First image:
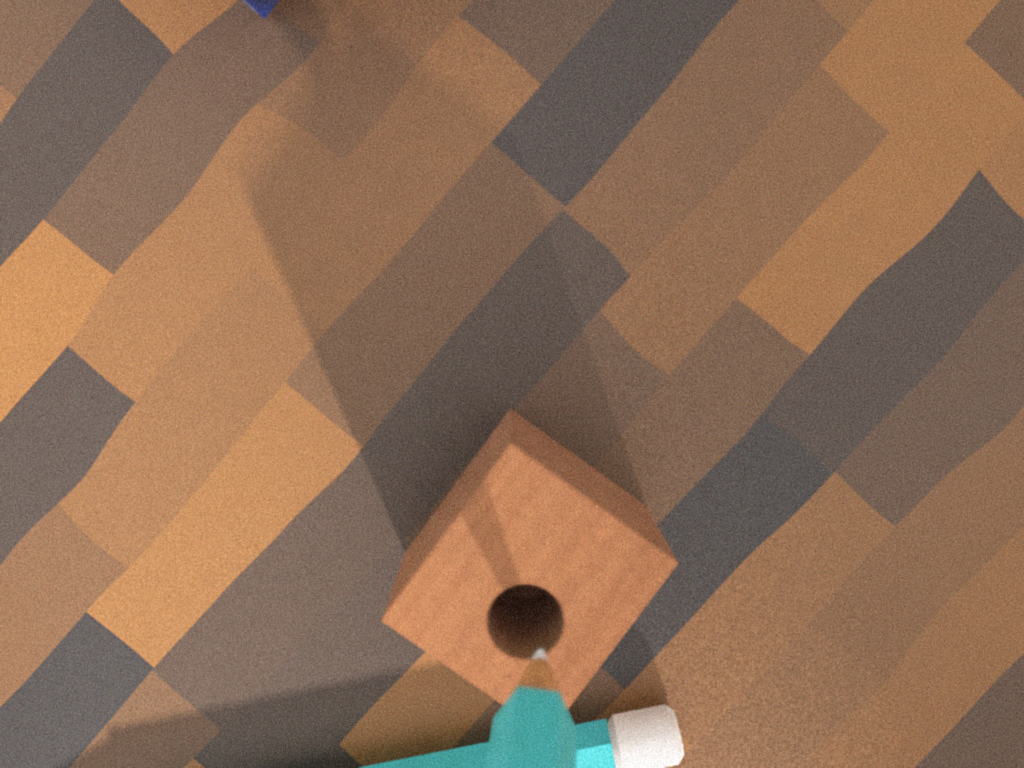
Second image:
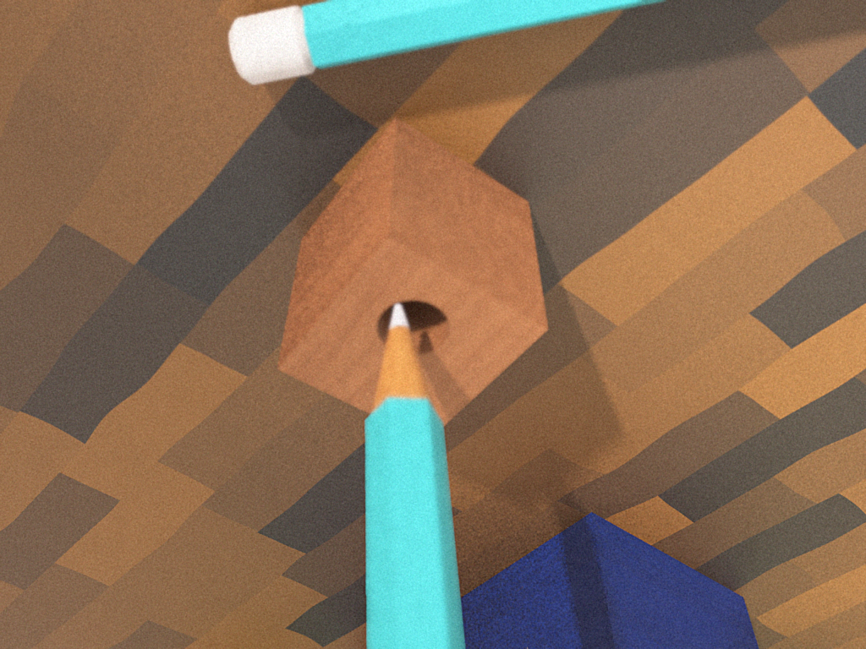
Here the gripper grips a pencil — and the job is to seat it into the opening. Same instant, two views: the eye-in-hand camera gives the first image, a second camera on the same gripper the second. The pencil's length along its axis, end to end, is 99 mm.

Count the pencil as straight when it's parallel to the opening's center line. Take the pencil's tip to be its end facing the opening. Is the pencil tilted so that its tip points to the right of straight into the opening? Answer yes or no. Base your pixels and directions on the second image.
no
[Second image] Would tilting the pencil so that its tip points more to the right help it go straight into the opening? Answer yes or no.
yes
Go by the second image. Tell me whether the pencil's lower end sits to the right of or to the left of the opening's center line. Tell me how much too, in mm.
left, 2.0 mm
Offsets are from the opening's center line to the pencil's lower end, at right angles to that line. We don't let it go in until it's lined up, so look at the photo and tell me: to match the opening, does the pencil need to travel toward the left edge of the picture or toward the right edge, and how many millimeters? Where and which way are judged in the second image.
Toward the right edge, 2.0 mm
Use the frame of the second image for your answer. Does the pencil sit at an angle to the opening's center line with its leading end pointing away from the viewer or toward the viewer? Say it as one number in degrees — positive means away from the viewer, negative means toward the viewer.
0
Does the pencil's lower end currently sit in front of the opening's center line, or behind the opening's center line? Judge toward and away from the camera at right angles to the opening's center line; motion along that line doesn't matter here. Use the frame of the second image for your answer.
in front
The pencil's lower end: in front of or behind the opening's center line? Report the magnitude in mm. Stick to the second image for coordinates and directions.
in front, 3.6 mm
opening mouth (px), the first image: (525, 621)
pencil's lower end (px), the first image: (540, 652)
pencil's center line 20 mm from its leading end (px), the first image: (534, 725)
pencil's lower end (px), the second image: (398, 306)
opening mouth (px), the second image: (413, 328)
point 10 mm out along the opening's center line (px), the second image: (412, 383)
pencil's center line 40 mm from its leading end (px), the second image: (413, 588)
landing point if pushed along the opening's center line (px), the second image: (398, 306)
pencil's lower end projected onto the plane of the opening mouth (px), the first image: (540, 651)
